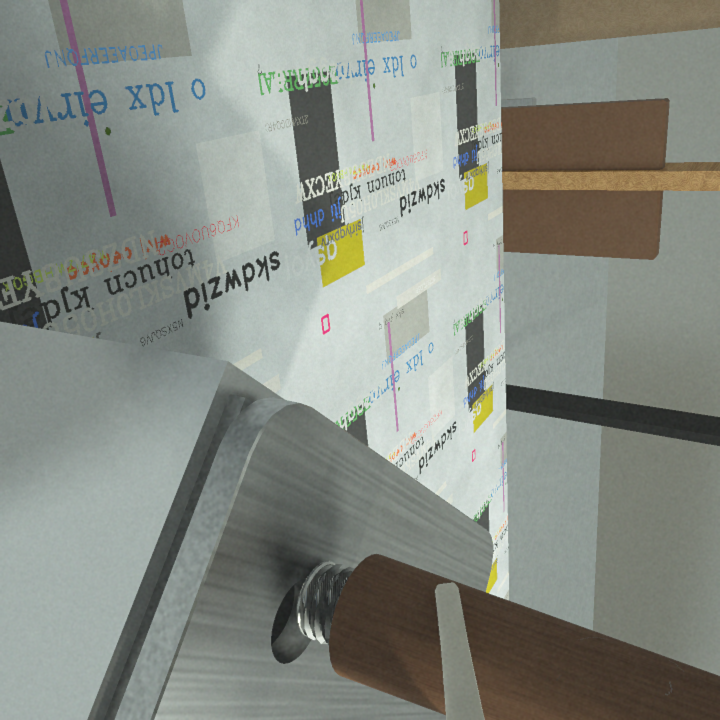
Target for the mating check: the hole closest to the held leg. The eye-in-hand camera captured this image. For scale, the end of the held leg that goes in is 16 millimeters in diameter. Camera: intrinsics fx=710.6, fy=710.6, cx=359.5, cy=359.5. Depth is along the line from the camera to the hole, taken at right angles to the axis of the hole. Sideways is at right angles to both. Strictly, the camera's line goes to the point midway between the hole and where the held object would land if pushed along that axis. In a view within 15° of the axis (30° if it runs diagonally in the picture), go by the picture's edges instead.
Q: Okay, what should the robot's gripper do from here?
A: Shift the held leg 5.3 mm toward the bottom of the picture and 3.2 mm to the near side. Then slide it straight in.
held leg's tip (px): [316, 597]
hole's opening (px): [297, 620]
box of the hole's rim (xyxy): [271, 577, 321, 663]
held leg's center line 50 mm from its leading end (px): [557, 685]
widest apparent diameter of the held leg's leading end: 74 px
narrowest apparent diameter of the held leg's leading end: 34 px
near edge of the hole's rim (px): [276, 612]
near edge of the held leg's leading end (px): [300, 590]
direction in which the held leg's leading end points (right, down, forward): [-0.85, -0.13, 0.50]
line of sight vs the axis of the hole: 60 degrees
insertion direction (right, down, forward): [-0.85, -0.13, 0.51]
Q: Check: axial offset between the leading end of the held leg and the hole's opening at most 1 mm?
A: yes
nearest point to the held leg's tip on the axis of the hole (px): [300, 621]
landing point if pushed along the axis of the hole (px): [314, 596]
